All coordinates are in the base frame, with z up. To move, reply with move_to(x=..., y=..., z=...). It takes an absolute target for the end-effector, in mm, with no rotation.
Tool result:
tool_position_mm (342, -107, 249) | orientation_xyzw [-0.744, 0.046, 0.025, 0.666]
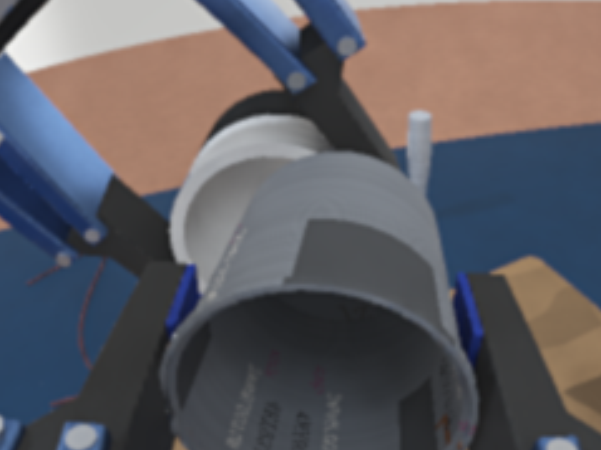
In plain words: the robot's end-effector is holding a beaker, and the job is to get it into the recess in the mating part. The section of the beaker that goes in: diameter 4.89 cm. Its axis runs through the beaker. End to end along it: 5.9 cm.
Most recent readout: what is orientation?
[-0.744, 0.046, 0.025, 0.666]
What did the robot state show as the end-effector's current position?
(342, -107, 249)
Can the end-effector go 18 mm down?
move_to(x=342, y=-107, z=231)
